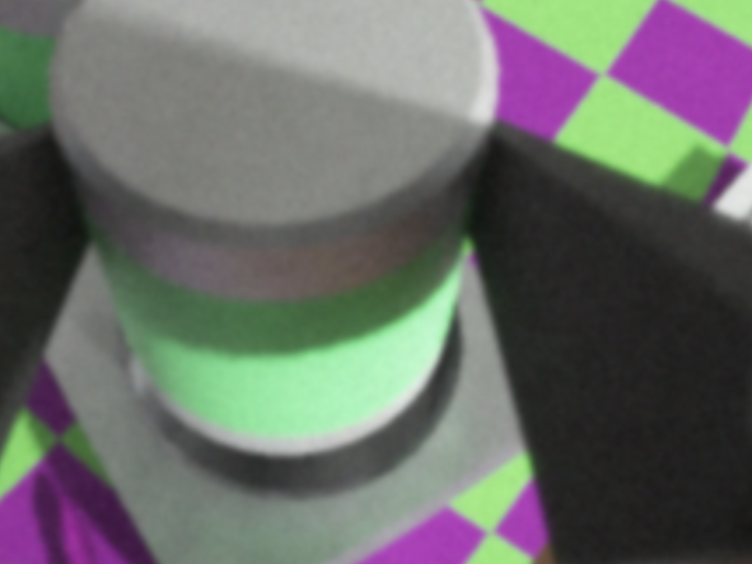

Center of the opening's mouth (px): [290, 332]
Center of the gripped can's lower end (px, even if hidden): [286, 309]
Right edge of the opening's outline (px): [452, 339]
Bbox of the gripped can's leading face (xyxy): [141, 190, 433, 446]
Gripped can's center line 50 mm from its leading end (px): [275, 131]
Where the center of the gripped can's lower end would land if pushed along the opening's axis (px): [285, 332]
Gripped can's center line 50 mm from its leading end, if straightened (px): [295, 149]
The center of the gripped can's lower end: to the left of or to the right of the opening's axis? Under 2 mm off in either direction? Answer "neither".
neither
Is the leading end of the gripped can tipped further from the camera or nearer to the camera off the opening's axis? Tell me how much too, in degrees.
Nearer, 3.2°
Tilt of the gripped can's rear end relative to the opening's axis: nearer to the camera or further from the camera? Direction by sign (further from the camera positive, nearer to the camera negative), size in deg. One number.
3.2
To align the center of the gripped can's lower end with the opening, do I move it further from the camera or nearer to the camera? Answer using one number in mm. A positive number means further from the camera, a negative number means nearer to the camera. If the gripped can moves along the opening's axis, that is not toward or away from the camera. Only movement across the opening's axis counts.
0.0
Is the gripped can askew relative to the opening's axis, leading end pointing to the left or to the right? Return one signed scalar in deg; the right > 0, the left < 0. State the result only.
3.2
